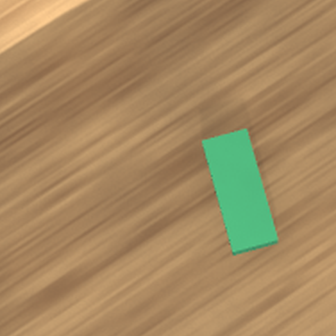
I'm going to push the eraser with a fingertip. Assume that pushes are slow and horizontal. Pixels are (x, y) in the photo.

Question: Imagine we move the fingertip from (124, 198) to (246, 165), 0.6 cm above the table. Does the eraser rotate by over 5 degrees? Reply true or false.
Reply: true
